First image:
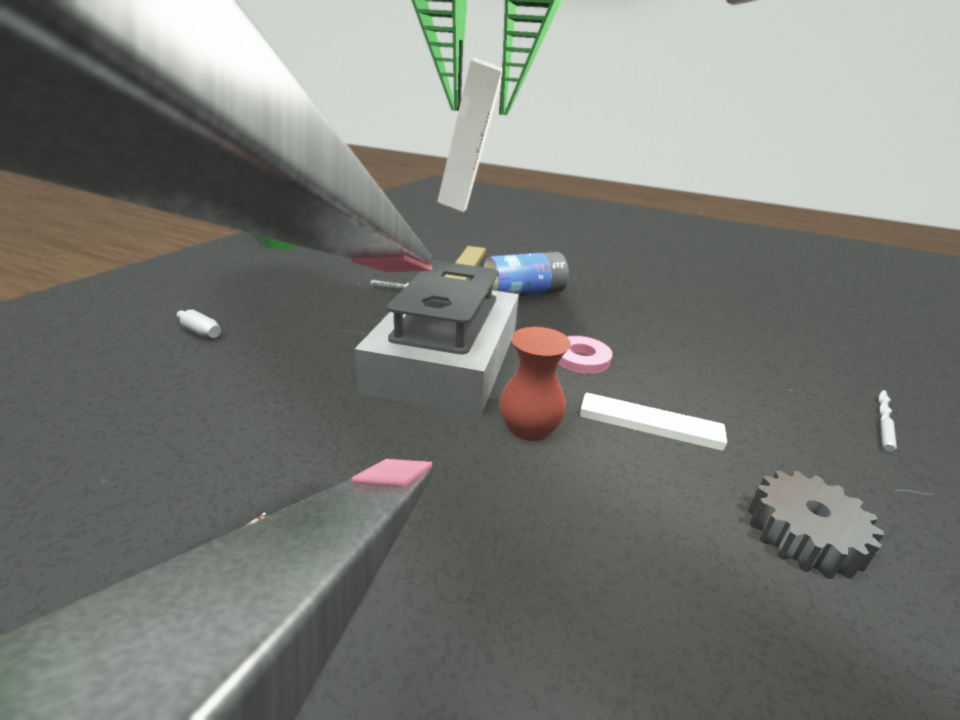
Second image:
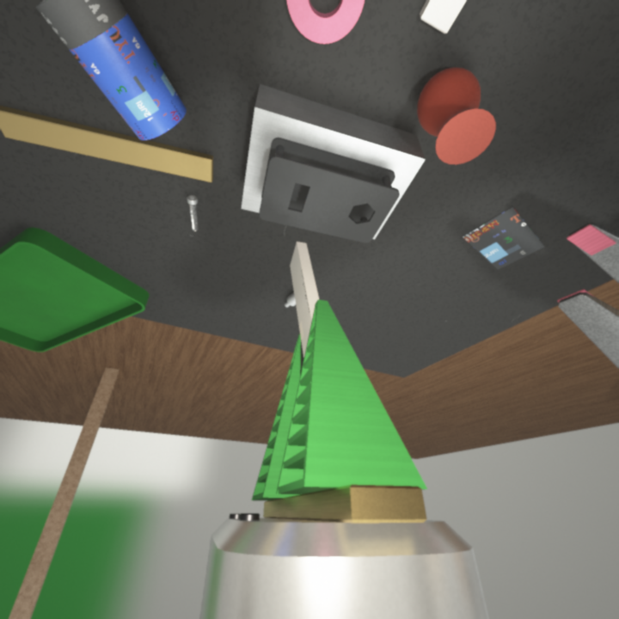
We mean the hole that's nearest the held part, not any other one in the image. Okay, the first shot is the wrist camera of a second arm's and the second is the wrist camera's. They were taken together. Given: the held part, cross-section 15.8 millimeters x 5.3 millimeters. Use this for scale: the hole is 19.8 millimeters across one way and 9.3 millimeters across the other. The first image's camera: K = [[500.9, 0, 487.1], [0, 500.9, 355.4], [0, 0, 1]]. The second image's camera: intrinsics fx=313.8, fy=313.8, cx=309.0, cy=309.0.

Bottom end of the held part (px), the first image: [451, 206]
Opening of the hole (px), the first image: [457, 275]
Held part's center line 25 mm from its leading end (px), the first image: [462, 163]
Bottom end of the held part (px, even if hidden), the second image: [297, 253]
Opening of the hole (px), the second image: [298, 198]
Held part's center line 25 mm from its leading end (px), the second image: [303, 282]
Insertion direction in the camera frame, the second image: [0.01, -0.84, 0.55]
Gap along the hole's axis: 4.14 cm
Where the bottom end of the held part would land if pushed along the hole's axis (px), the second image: [299, 204]
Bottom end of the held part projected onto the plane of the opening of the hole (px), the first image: [449, 275]
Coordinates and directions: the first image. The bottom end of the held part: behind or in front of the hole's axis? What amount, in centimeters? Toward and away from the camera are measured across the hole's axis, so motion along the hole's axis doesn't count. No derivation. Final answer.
0.05 cm in front
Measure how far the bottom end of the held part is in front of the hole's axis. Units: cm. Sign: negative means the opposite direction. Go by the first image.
0.05
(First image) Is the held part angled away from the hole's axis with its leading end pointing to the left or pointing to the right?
Left
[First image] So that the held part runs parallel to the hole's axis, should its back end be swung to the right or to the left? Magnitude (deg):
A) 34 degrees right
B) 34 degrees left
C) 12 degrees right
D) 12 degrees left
D
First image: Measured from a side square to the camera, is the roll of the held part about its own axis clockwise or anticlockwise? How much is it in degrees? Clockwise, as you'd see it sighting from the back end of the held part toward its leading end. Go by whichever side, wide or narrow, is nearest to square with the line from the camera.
12 degrees clockwise
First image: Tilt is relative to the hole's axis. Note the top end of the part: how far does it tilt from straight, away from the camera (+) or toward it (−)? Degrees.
-8°
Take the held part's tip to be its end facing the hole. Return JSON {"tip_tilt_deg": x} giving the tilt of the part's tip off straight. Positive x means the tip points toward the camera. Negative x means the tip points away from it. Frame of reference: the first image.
{"tip_tilt_deg": -8}
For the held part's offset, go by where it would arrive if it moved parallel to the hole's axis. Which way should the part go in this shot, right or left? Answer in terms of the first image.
It should go right.
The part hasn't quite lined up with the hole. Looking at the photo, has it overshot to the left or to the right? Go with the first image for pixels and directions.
It has overshot to the left.
